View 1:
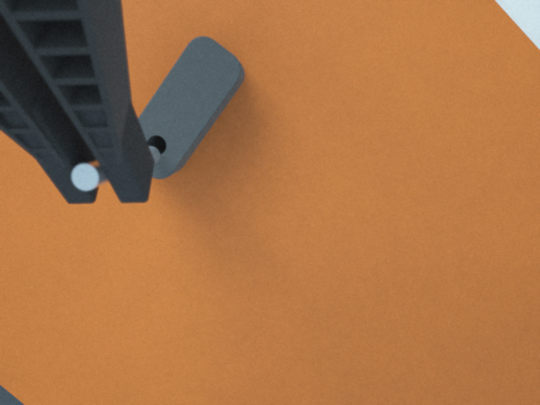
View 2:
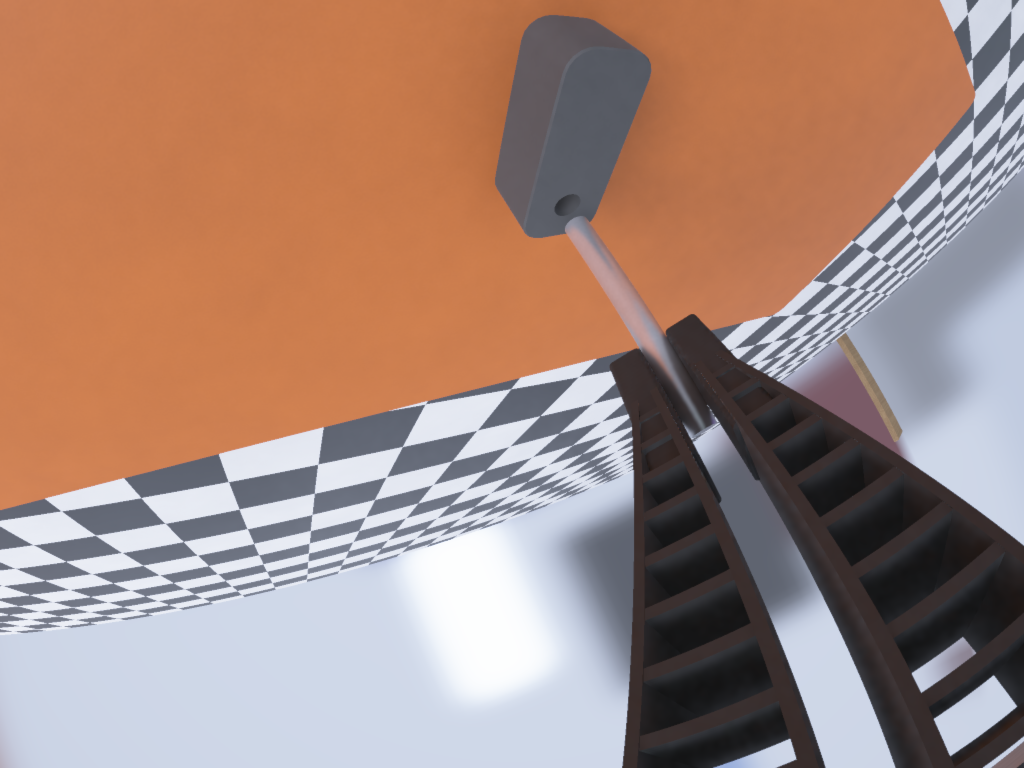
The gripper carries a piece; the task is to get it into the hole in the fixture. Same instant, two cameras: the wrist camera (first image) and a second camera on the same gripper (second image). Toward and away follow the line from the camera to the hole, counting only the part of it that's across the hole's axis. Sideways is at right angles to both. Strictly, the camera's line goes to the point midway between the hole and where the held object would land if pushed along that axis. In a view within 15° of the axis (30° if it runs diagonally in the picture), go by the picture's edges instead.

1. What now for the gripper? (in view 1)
Shift the piece 3 mm up in the image and 2 mm towards the camera. Then guide it straight in.
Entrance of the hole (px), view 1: (156, 145)
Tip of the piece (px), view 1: (151, 155)
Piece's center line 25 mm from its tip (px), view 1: (130, 162)
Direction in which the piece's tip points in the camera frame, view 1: [0.02, -0.18, 0.98]
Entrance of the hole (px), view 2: (567, 205)
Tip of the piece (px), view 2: (576, 225)
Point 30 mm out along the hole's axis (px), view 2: (627, 291)
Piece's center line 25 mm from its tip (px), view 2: (625, 298)
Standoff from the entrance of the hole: 5 mm
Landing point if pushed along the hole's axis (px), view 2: (568, 214)
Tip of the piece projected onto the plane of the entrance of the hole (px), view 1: (154, 154)
